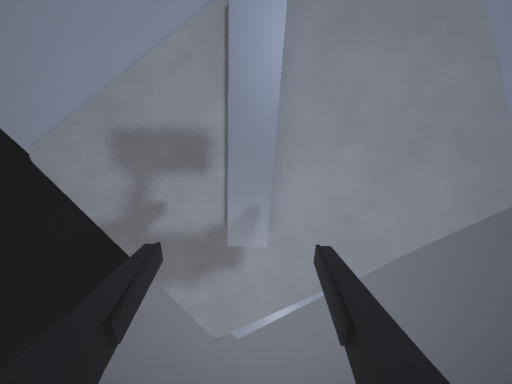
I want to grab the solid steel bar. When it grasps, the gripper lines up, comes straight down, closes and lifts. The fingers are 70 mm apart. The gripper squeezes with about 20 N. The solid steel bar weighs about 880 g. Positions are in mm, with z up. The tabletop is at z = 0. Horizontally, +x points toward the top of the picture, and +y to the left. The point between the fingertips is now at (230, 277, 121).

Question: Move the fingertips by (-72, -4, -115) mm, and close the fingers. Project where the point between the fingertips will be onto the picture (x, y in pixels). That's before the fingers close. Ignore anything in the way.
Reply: (251, 239)

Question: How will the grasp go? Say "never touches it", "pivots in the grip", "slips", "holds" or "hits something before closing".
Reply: pivots in the grip

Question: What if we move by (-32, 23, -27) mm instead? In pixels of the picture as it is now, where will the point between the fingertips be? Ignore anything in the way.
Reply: (205, 267)

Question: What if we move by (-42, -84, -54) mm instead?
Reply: (359, 253)

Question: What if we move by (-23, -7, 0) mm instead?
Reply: (253, 290)

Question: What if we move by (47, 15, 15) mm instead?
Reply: (184, 163)
